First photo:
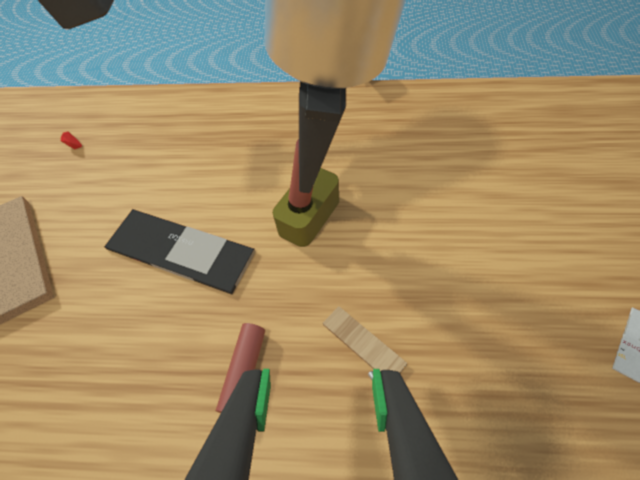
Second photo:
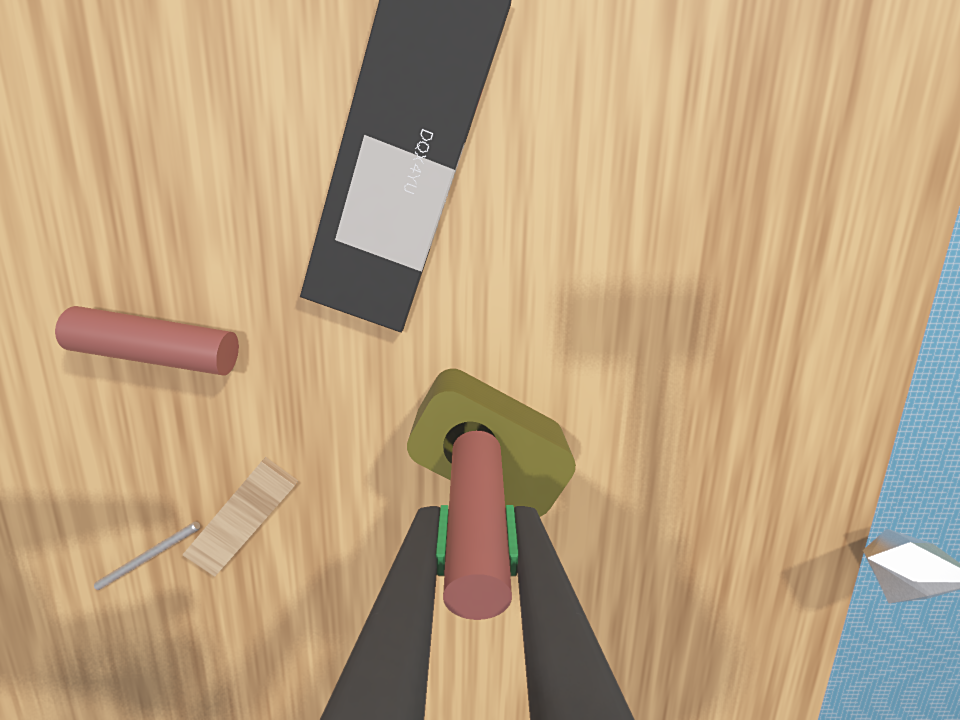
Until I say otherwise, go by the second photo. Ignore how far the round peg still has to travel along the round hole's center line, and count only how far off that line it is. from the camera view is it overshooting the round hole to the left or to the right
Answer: to the right
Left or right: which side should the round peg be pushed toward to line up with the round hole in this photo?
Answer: left
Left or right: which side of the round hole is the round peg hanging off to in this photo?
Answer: right
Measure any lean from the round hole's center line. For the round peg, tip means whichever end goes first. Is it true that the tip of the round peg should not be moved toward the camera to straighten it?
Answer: Yes
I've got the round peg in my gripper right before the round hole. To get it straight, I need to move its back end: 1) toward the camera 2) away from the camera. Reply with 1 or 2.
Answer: 1
